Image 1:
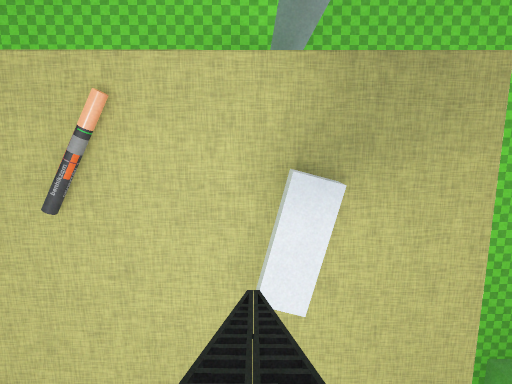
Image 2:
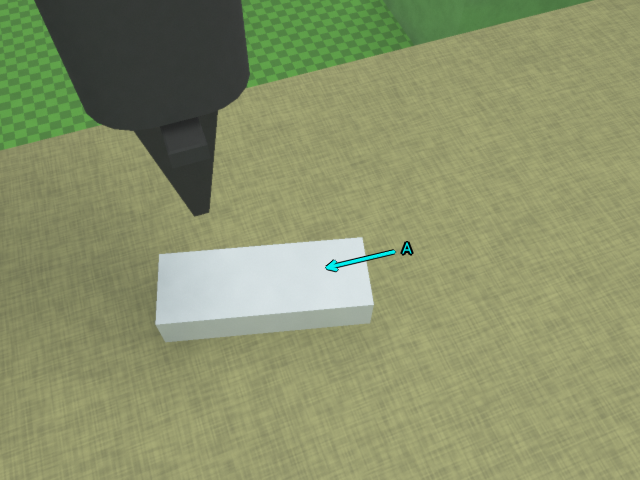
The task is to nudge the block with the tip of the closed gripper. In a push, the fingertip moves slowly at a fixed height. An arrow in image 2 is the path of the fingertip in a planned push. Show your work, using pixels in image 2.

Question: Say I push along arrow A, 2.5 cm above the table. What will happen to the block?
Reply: Center of mass: (265, 288)
Path: (393, 251) to (327, 267)
The line of the push goes through the center of mass.
That leaves almost no lever to turn it.
Answer: It slides along with almost no turn.
